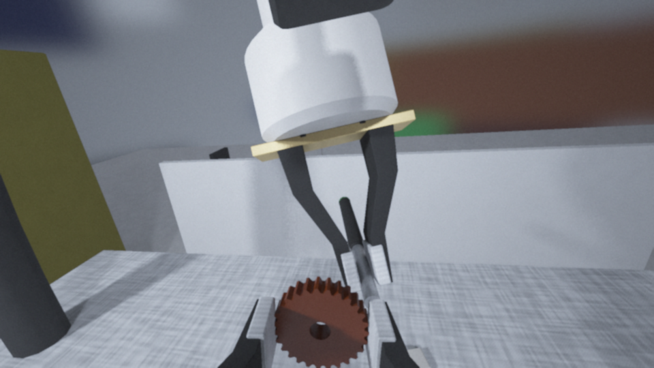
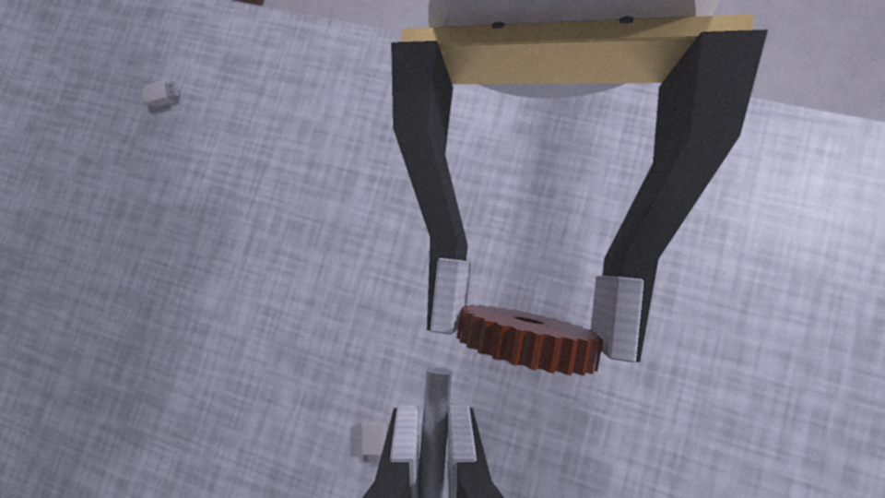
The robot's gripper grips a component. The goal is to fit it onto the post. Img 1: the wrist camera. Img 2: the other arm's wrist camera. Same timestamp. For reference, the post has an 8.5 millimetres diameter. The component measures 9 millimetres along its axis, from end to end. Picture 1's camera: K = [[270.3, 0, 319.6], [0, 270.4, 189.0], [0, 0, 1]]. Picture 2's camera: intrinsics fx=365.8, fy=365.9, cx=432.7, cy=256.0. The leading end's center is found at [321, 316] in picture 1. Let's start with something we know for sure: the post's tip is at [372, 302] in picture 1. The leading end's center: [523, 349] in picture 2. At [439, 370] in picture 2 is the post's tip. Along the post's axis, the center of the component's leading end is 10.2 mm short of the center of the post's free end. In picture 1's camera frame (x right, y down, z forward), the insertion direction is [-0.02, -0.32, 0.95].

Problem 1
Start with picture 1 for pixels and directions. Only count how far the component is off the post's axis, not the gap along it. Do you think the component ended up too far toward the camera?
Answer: Yes
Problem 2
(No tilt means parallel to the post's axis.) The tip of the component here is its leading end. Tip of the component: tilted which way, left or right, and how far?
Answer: 6° to the right
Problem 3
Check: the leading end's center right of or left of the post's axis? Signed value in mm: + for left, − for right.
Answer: 25.4
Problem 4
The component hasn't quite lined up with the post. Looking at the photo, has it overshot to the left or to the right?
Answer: It has overshot to the left.
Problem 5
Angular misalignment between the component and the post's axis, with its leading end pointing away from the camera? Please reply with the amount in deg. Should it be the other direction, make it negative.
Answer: 4
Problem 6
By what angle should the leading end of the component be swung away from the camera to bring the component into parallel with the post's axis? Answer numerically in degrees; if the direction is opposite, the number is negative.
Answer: -4
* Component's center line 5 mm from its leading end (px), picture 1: [320, 324]
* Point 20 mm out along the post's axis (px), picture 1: [381, 335]
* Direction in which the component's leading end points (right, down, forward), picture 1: [0.09, -0.27, 0.96]
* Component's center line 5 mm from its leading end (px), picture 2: [526, 333]
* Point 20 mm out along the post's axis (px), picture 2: [444, 309]
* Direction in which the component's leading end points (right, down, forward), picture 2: [-0.17, 0.98, 0.02]
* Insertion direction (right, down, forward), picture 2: [-0.08, 0.99, -0.06]
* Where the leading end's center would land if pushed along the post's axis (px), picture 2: [521, 383]
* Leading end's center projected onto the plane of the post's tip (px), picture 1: [321, 300]
